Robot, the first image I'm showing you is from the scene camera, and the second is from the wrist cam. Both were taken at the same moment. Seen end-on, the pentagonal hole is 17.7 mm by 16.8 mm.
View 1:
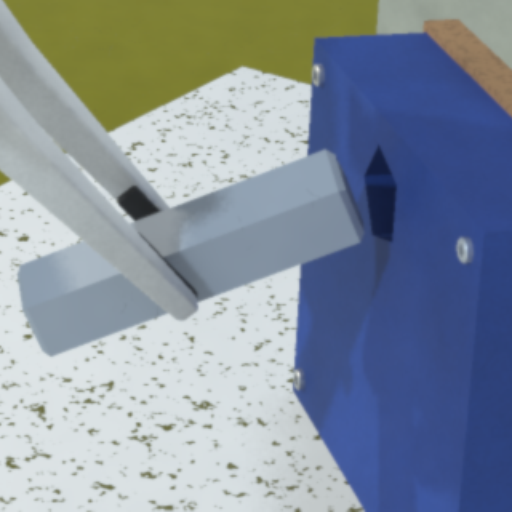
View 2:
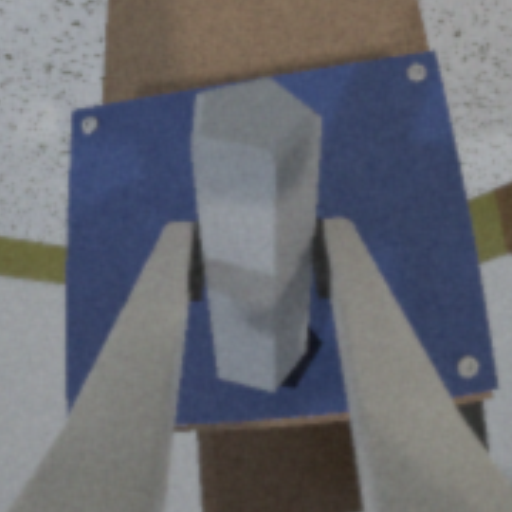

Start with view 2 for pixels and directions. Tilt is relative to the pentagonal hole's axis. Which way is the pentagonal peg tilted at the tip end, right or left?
Left
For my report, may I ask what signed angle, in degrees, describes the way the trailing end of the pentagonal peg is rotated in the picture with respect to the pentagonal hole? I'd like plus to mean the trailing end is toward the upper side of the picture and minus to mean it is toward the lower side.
+25°
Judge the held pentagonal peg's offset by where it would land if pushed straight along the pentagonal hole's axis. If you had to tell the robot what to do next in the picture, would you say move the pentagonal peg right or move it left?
I'd say move it right.
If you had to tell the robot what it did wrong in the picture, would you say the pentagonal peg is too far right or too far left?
I'd say it's too far left.
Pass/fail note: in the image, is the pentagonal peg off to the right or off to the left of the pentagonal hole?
Off to the left
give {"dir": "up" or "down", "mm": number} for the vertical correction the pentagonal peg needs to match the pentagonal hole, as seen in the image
{"dir": "up", "mm": 2.2}
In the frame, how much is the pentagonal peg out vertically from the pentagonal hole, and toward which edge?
2.2 mm, toward the bottom edge
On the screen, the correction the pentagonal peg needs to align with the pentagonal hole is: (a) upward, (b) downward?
(a) upward
